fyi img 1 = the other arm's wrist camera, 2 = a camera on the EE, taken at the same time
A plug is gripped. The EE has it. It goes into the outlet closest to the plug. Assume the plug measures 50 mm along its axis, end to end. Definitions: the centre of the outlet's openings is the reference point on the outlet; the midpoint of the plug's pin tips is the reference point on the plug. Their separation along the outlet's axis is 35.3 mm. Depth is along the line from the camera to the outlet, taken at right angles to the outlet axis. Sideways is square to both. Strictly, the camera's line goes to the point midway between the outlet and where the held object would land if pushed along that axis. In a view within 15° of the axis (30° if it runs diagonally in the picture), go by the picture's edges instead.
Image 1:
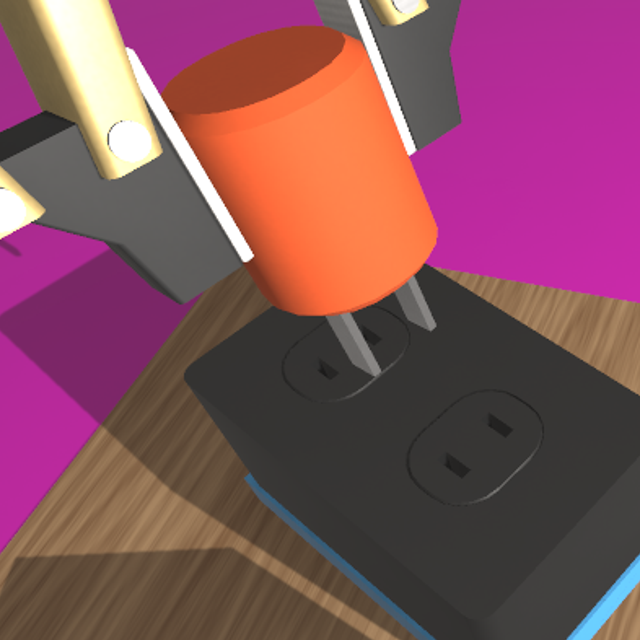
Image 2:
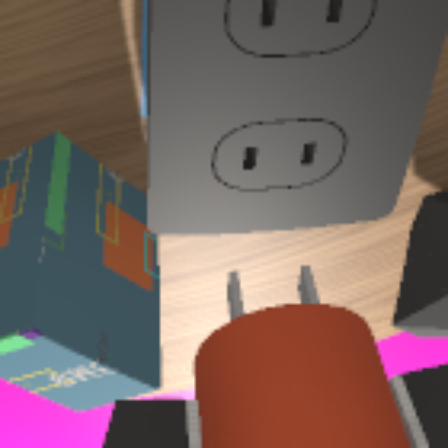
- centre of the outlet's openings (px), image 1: [475, 444]
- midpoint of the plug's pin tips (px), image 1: [395, 346]
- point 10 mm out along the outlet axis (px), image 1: [467, 416]
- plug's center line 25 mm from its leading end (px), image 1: [335, 226]
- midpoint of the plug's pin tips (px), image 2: [268, 279]
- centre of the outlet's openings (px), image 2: [279, 156]
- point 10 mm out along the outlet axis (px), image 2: [286, 189]
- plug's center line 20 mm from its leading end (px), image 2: [284, 359]
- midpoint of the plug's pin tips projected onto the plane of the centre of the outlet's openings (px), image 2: [247, 145]
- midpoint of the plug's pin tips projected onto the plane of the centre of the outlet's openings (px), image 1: [436, 457]

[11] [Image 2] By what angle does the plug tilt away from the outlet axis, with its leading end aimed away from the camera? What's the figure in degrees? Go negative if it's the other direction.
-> +11

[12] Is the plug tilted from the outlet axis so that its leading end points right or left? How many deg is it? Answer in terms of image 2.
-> 2 degrees left

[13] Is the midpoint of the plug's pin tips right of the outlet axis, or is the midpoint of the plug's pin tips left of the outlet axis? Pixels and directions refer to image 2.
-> left

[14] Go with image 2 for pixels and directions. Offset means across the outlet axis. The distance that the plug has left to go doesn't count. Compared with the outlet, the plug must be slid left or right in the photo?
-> Right

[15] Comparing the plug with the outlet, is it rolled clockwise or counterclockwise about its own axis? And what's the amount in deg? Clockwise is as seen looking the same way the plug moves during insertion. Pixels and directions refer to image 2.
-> 0 degrees

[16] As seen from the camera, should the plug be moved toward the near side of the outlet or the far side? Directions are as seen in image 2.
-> far

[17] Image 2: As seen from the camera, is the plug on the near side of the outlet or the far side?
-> near
